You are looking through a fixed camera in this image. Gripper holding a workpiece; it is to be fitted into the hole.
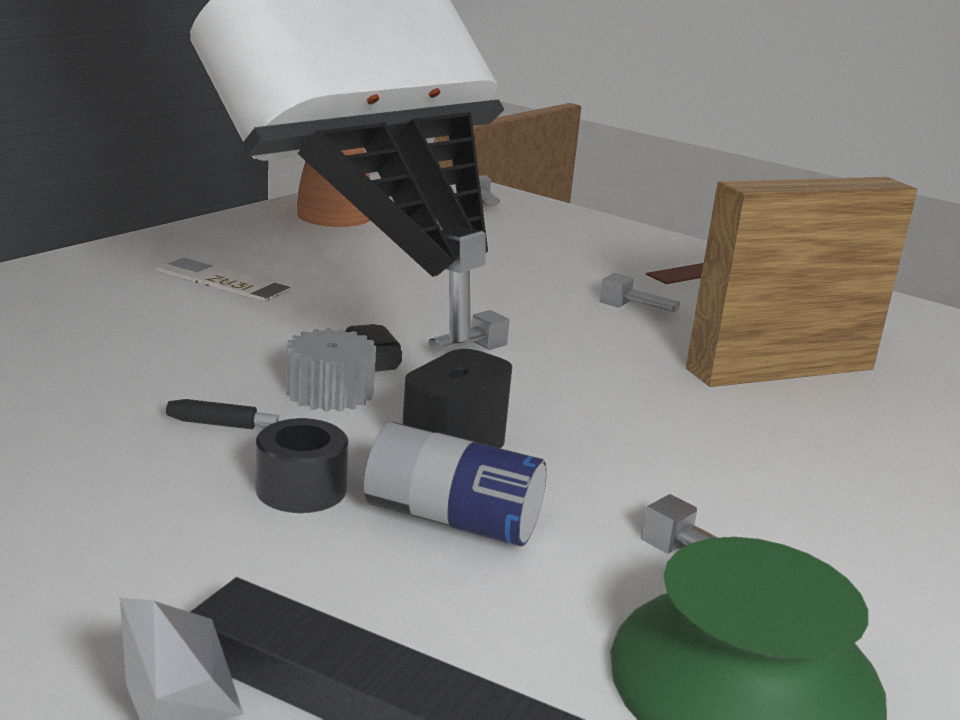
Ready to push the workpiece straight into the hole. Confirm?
Not yet. Tilt the workpiece's top 5° right and 3° to the near side, pivoting on its tip. Roll it 9° counterclockwise, as seen from its top. Then guide it straight in.
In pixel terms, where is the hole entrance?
(458, 372)
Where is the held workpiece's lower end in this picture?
(460, 340)
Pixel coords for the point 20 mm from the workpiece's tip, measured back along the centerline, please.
(459, 293)
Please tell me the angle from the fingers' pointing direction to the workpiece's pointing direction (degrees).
40
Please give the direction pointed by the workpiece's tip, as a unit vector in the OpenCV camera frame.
[0.00, 0.93, 0.36]
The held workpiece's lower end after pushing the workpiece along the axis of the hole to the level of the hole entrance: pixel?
(457, 372)
